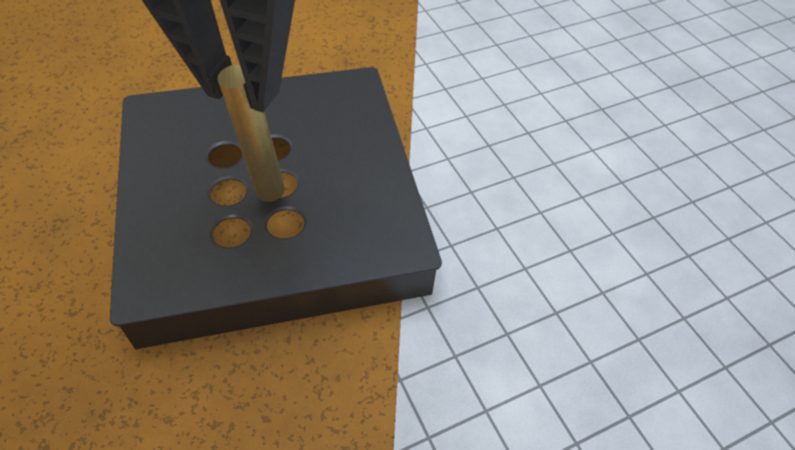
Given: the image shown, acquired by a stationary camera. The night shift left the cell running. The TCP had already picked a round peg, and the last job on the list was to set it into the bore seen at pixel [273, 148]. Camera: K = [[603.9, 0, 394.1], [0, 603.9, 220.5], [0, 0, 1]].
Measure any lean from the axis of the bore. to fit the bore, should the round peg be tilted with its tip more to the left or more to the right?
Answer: left
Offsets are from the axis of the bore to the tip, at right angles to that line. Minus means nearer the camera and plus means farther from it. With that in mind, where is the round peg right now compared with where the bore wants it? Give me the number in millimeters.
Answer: -41.4 mm
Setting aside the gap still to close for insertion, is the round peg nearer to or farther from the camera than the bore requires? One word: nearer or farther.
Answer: nearer
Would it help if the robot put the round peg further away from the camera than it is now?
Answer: Yes
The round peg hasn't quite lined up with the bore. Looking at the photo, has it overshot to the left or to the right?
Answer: It has overshot to the left.
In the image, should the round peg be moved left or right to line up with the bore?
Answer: Right
